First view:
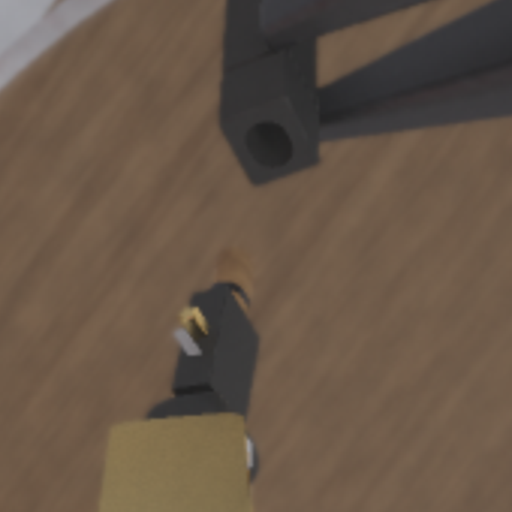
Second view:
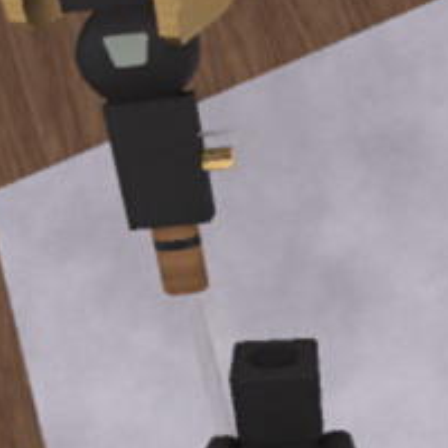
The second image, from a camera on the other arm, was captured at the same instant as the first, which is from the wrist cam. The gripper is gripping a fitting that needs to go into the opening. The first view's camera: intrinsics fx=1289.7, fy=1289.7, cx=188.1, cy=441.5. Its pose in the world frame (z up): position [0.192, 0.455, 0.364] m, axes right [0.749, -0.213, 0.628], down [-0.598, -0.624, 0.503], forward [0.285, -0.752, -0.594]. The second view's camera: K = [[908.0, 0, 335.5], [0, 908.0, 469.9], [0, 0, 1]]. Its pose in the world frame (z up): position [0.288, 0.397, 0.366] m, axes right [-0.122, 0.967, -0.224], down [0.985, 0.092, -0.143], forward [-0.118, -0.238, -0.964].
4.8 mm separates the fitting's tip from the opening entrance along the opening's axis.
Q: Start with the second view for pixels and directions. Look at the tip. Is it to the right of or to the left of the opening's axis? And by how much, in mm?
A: left, 9.4 mm
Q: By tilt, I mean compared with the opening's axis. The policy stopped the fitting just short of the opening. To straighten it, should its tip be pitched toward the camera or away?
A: Its tip should be pitched away from the camera.
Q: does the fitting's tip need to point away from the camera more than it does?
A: yes
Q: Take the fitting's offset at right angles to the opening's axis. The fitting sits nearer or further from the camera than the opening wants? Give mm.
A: Further, 10.7 mm.
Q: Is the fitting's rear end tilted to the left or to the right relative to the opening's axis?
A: left
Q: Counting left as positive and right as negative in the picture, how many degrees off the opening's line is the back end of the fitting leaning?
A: 2°
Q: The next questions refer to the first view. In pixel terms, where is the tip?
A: (236, 262)
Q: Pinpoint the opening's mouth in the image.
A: (269, 145)
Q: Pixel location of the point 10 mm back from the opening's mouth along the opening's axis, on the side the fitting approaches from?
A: (268, 199)
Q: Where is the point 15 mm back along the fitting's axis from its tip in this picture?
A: (218, 359)
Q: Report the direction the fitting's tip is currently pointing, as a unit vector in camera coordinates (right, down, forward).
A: [0.16, -0.82, 0.55]
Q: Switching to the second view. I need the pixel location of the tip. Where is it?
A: (186, 289)
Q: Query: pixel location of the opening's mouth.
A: (273, 357)
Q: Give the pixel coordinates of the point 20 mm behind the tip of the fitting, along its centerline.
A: (153, 121)
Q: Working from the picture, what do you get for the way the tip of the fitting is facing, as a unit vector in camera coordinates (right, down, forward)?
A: [0.11, 0.85, 0.51]
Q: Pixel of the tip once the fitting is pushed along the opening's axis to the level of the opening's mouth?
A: (192, 322)
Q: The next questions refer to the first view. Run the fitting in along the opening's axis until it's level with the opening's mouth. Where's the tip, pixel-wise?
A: (238, 236)
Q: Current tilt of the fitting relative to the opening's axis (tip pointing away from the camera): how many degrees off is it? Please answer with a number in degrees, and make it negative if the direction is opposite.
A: -7
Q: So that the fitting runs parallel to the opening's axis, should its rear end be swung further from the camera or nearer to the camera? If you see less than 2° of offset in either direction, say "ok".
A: nearer
